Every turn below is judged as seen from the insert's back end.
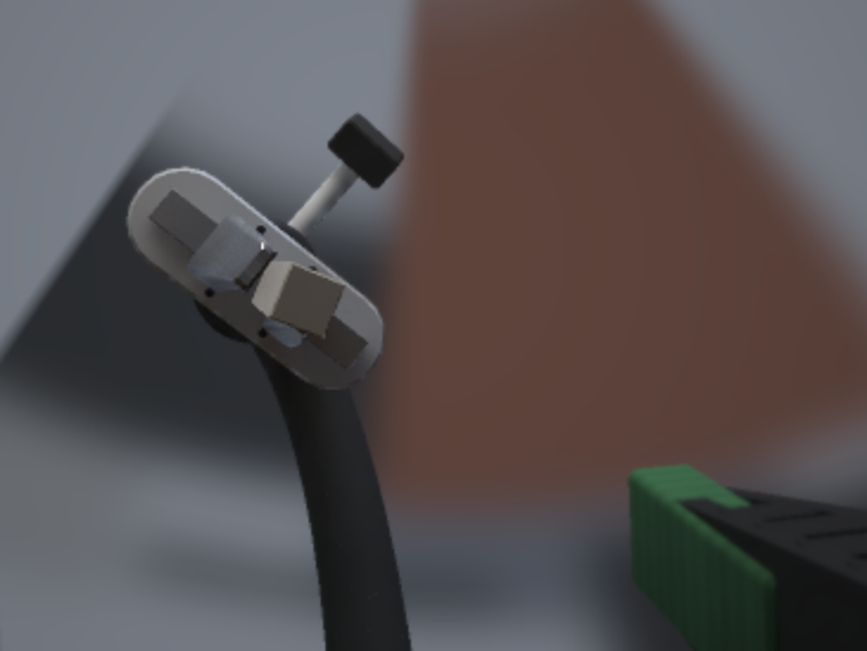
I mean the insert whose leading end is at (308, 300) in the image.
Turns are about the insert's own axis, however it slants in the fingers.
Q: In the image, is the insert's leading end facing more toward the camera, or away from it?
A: Toward
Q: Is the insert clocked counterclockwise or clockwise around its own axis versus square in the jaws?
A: Clockwise
